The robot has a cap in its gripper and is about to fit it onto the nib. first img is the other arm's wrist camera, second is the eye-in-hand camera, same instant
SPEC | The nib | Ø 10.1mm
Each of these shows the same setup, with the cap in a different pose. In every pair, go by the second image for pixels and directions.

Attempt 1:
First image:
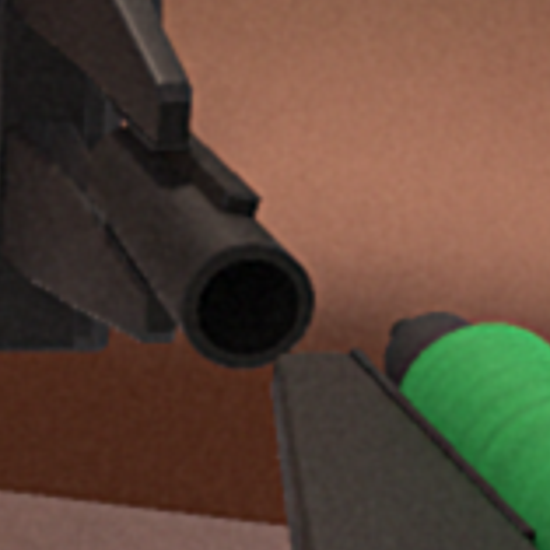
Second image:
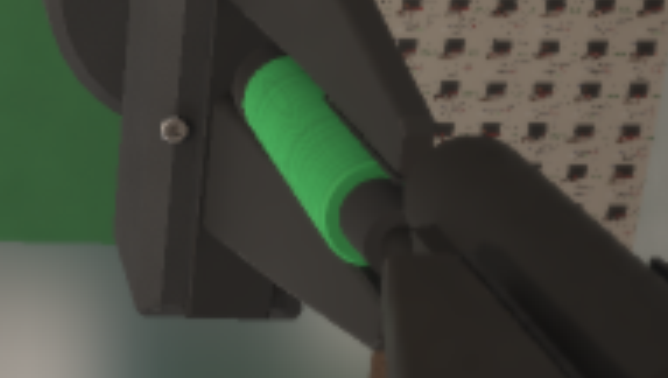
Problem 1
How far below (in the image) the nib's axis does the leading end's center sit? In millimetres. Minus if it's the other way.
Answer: -12
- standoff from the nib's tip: 10 mm

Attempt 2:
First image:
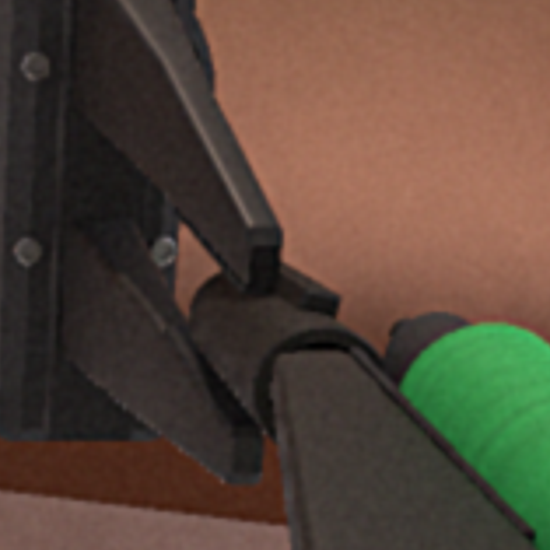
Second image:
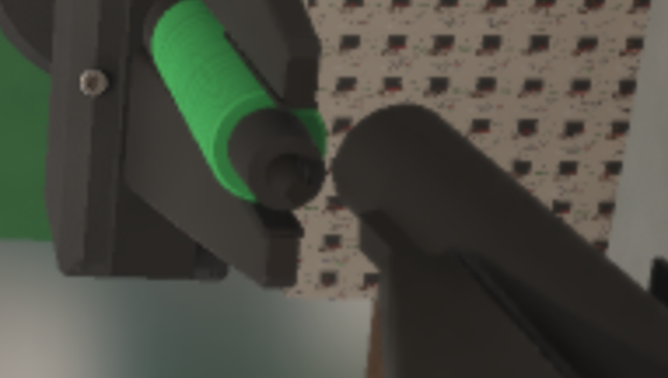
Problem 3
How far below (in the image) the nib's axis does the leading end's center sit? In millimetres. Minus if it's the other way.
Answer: -5
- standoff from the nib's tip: 5 mm

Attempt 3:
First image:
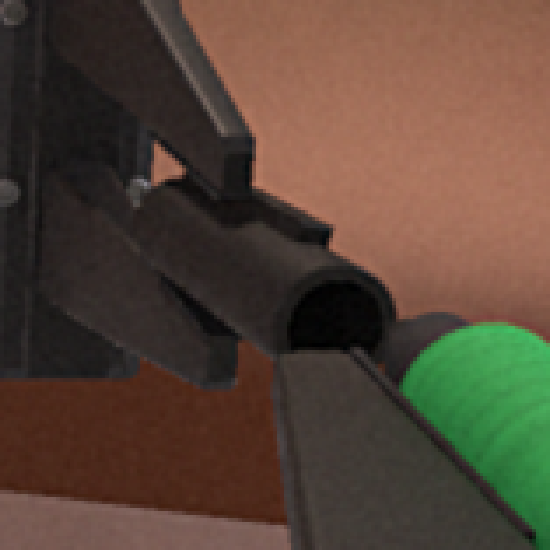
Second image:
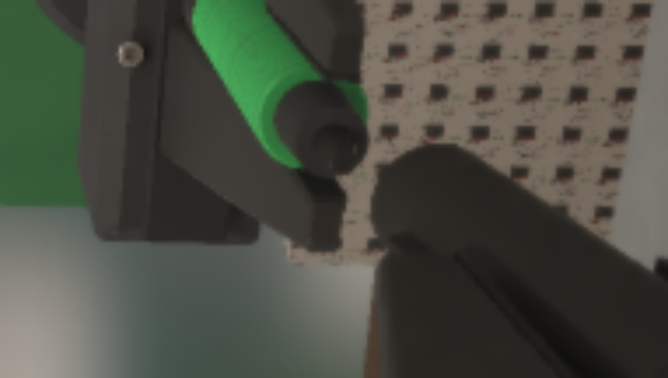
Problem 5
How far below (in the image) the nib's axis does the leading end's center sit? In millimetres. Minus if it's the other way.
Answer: -1
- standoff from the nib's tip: 17 mm

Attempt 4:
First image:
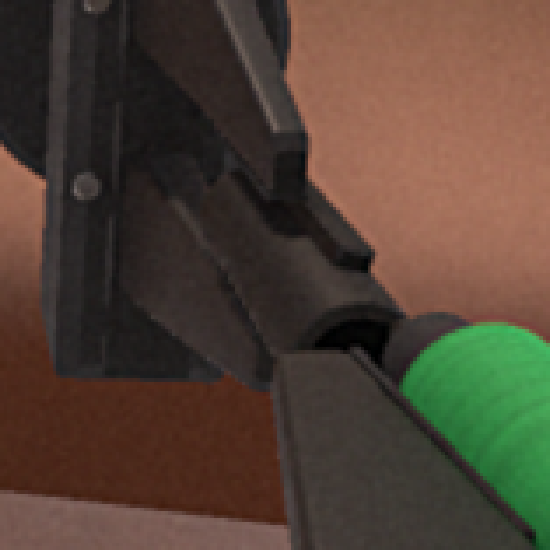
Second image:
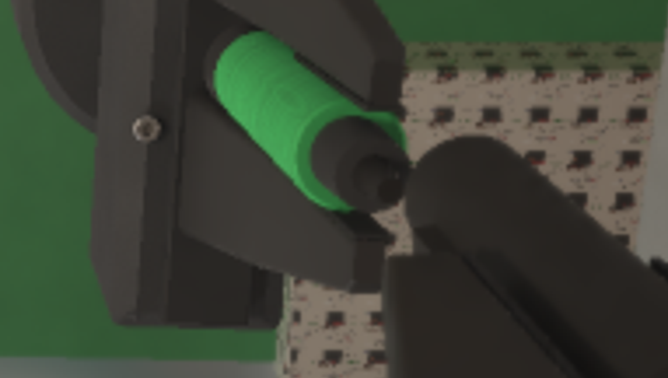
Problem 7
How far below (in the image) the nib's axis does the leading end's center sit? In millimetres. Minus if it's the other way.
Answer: -1
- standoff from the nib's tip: 7 mm
